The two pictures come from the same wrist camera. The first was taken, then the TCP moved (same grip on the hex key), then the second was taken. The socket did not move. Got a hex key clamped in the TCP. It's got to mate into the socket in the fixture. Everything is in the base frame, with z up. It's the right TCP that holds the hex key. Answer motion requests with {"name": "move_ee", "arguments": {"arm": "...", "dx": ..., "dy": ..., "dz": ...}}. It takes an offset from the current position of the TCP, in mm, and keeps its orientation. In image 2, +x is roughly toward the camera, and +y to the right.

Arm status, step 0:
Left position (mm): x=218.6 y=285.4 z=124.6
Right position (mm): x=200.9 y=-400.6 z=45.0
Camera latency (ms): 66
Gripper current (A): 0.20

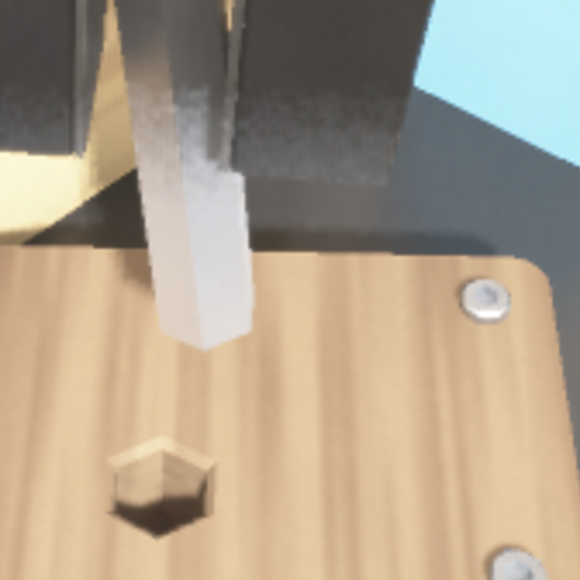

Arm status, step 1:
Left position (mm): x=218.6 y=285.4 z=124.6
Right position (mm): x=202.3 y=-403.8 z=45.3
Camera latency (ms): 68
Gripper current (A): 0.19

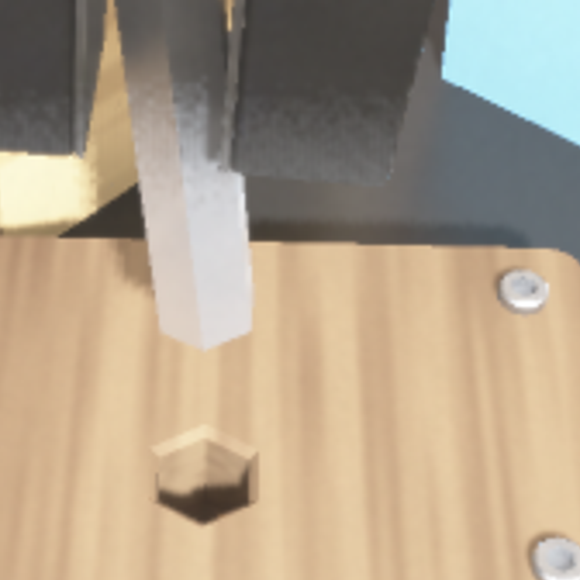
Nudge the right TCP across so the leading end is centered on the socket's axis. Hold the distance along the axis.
{"name": "move_ee", "arguments": {"arm": "right", "dx": 2.3, "dy": -0.2, "dz": 0.0}}
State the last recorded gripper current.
0.19 A
